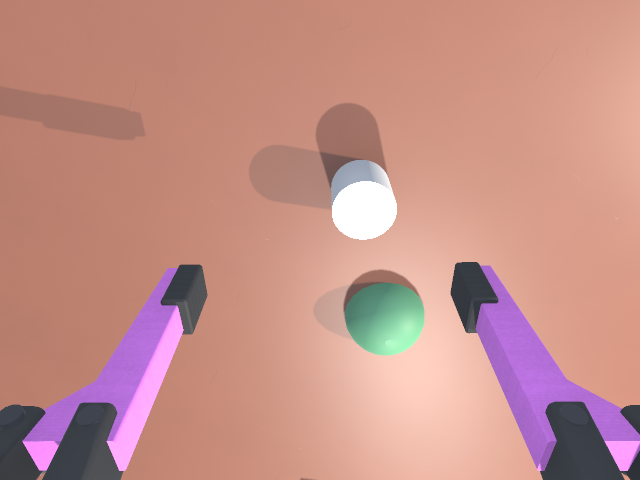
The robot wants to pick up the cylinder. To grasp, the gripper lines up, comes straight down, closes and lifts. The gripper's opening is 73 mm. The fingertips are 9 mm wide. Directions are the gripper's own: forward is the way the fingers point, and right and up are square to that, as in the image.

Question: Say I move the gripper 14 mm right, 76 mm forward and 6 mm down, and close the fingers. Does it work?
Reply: Yes
